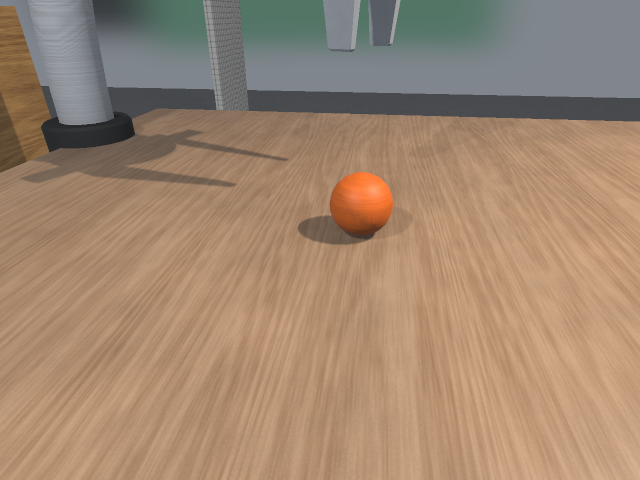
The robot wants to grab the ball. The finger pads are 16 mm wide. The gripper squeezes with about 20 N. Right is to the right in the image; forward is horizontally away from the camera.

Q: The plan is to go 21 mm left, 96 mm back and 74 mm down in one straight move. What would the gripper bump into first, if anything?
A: The ball
